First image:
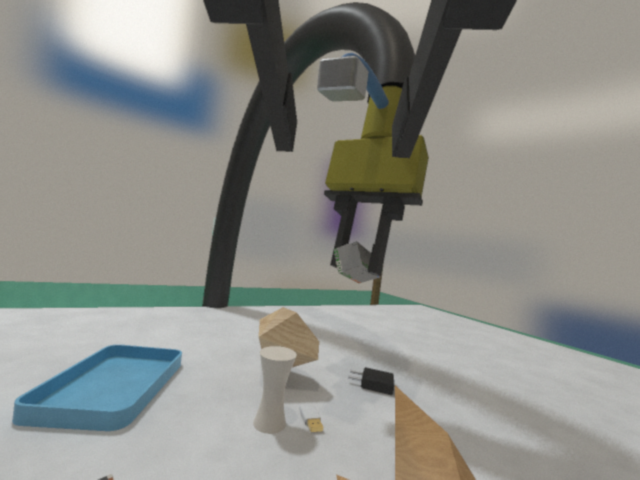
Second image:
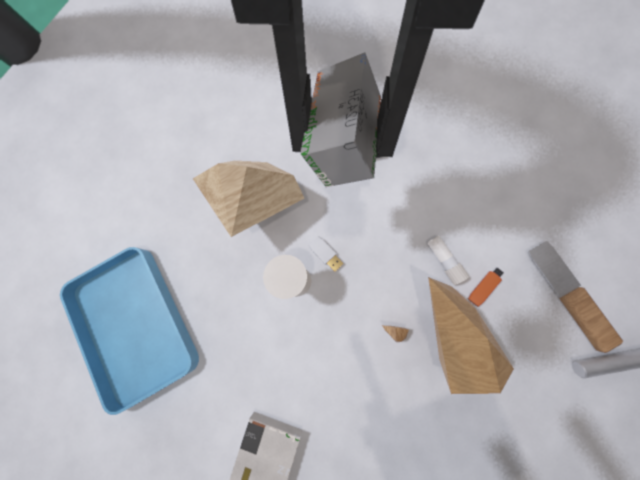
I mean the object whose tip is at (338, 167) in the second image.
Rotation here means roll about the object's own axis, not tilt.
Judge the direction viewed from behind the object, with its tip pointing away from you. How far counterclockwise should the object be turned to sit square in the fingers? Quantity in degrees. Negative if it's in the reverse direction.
26
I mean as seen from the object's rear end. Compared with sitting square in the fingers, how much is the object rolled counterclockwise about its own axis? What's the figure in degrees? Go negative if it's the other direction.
-26
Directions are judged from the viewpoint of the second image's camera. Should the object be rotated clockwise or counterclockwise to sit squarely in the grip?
clockwise
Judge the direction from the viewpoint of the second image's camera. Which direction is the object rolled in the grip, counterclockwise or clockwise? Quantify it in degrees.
counterclockwise, 26 degrees
